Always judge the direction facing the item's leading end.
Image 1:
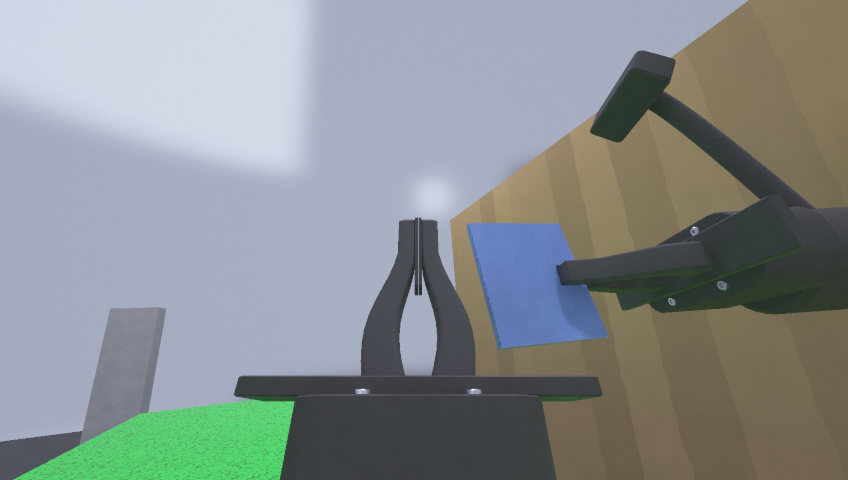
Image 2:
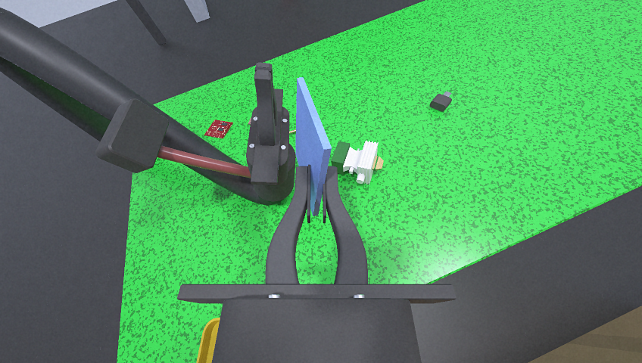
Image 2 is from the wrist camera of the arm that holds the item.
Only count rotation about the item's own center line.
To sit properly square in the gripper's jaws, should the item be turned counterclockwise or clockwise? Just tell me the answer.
Clockwise
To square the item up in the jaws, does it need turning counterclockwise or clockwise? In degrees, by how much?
5.1 degrees clockwise
